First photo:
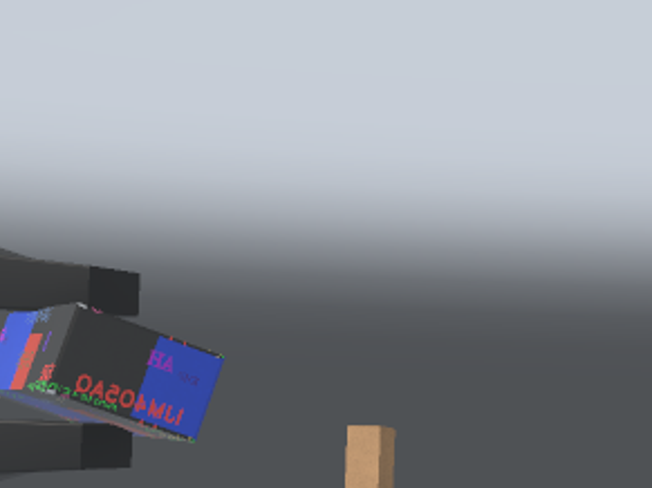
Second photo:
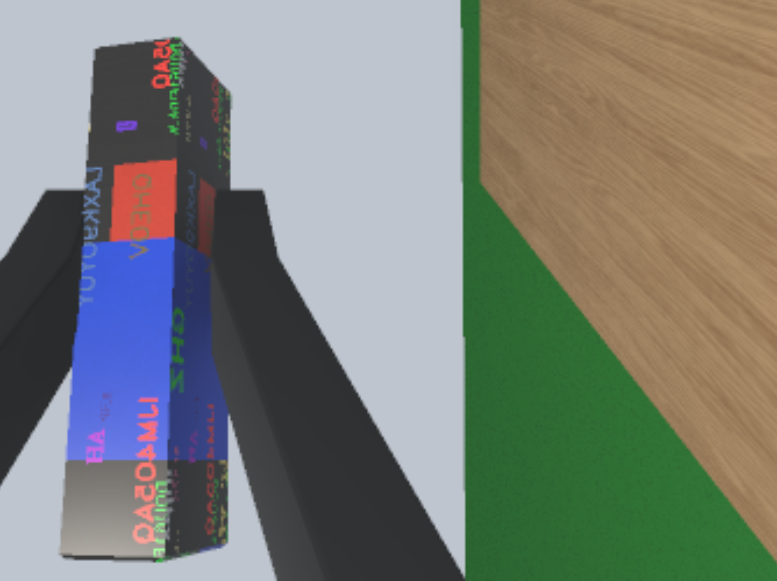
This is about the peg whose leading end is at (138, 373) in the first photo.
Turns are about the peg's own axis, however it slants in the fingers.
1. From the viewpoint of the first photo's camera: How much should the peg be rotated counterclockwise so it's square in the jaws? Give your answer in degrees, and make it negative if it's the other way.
+17

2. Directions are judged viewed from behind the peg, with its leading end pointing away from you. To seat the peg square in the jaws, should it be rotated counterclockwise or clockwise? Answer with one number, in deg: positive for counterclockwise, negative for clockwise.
-17

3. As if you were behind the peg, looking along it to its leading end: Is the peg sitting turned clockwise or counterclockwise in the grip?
Counterclockwise

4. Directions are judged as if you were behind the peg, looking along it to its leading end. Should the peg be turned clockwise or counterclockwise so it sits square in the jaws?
Clockwise
